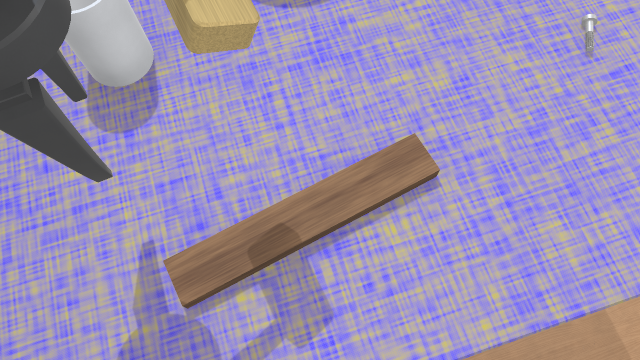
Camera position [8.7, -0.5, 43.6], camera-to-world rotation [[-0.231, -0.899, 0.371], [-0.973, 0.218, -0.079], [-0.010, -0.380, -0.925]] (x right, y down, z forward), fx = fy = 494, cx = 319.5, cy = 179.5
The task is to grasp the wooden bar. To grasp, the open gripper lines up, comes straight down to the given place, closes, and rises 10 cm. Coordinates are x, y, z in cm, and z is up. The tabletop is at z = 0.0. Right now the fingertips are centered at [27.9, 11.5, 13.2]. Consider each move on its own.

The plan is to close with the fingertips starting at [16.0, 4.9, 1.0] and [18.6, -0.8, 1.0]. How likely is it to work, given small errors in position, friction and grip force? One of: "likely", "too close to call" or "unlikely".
unlikely

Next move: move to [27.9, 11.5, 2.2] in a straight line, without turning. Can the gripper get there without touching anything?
Yes

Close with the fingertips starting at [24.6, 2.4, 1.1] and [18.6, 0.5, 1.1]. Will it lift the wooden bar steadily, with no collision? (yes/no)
yes

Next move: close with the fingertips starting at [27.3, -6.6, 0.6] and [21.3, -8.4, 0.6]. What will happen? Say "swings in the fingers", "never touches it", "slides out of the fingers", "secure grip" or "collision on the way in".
secure grip

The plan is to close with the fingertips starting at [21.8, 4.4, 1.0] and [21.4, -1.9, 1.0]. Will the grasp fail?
Yes

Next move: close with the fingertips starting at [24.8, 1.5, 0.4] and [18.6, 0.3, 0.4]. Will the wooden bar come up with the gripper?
Yes

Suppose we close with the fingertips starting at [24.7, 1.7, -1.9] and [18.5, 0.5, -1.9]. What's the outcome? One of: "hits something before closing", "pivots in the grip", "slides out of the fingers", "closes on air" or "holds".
hits something before closing

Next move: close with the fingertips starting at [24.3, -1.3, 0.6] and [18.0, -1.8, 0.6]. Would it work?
No

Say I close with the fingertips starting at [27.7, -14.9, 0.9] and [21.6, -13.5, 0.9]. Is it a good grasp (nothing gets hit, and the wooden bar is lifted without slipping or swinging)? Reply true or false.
false

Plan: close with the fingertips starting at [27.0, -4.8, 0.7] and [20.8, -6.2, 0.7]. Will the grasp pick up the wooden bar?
Yes.
